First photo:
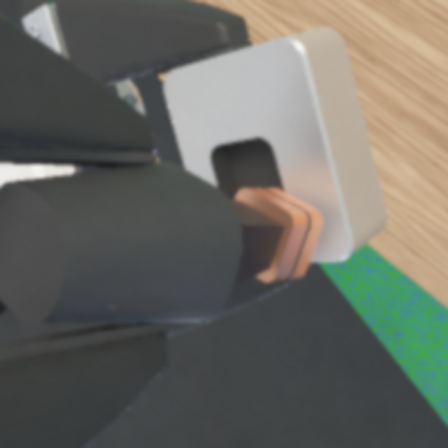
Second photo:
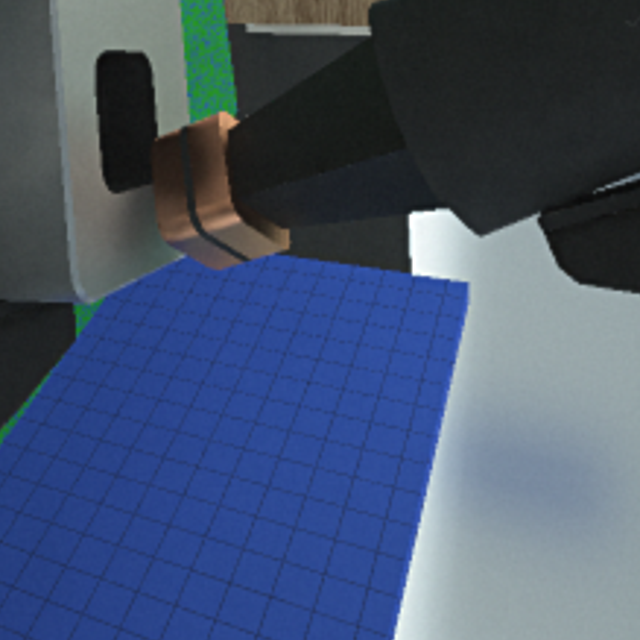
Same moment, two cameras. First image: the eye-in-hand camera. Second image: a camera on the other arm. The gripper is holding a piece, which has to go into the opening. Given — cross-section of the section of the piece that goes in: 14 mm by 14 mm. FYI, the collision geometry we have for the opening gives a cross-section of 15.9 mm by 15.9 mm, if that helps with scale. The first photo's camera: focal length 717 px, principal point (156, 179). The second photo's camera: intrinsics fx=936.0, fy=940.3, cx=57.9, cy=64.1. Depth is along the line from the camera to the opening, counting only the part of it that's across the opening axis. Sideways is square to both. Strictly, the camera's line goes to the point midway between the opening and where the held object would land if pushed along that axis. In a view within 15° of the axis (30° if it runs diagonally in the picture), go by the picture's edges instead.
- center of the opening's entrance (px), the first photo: (247, 178)
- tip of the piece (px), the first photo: (287, 232)
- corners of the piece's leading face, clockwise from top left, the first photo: (272, 187), (326, 215), (302, 279), (251, 247)
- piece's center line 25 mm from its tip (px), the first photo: (198, 238)
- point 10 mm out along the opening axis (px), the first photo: (218, 193)
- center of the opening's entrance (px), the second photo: (129, 119)
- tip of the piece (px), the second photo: (183, 205)
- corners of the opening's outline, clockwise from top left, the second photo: (92, 50), (151, 50), (161, 180), (103, 198)
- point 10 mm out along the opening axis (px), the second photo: (211, 114)
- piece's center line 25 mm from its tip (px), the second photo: (380, 135)
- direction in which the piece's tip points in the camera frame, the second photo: [-0.78, 0.37, 0.50]
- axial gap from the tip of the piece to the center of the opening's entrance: 2.6 mm
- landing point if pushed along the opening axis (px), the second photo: (163, 205)
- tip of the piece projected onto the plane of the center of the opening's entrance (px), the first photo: (294, 227)

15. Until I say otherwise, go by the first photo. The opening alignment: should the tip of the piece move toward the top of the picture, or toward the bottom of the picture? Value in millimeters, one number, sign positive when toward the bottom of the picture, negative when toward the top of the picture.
-13.0

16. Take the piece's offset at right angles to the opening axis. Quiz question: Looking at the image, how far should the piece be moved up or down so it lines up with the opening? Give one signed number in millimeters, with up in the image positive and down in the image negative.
+13.0 mm

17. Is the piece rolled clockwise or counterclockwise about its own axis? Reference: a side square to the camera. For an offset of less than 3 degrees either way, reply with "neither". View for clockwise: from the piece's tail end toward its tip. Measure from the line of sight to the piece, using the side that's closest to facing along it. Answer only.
clockwise

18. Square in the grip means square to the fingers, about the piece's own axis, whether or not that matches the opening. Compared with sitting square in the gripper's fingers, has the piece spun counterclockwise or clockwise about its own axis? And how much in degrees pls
29 degrees clockwise

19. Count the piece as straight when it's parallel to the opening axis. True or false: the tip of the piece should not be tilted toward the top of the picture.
False

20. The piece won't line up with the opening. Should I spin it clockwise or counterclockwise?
Spin it 29° counterclockwise.

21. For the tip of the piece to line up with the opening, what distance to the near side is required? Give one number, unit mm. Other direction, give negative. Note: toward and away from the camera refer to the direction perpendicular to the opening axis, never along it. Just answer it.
-3.9

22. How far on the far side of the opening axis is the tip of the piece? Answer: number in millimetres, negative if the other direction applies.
-3.9
